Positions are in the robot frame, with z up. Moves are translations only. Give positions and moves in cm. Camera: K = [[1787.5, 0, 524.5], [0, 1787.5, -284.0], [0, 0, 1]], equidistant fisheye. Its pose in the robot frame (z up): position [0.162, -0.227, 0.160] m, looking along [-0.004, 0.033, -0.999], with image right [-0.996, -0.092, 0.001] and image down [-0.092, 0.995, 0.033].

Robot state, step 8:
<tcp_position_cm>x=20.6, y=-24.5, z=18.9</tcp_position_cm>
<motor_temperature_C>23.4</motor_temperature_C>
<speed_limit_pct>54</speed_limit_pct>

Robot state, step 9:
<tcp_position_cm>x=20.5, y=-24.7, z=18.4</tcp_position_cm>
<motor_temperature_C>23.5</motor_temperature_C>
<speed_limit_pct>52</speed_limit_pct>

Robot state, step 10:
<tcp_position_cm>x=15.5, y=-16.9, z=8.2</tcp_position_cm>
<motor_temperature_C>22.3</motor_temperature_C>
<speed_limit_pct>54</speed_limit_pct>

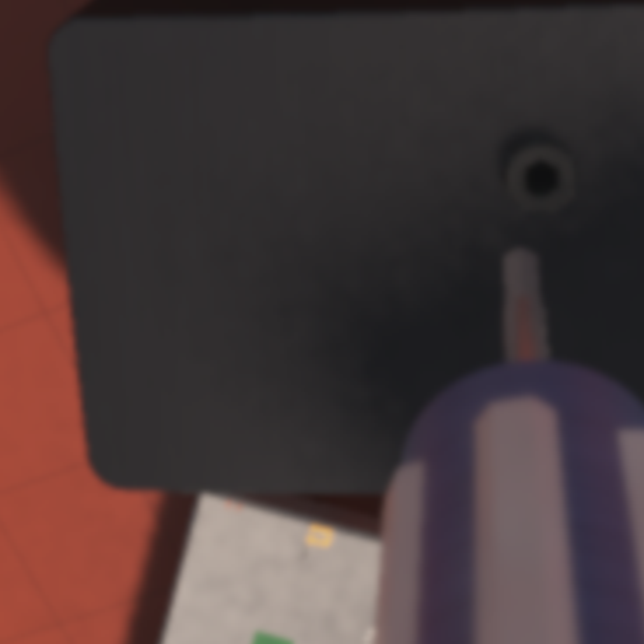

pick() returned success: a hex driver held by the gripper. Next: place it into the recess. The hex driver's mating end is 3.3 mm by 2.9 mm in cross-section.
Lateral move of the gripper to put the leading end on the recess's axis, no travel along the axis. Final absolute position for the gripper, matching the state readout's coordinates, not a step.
x=15.3, y=-16.9, z=8.2
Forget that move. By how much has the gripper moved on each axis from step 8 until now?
x=-5.1, y=7.6, z=-10.7
